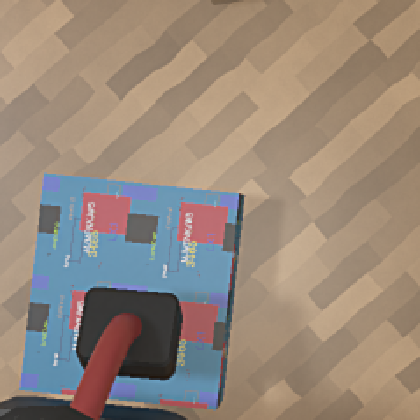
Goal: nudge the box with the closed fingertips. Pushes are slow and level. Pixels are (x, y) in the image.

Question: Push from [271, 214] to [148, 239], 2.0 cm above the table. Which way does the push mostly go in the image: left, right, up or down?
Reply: left

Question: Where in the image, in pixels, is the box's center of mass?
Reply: [135, 289]

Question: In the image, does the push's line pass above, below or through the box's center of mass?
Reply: Above it

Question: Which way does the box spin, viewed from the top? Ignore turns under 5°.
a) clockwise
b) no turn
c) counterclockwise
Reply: c
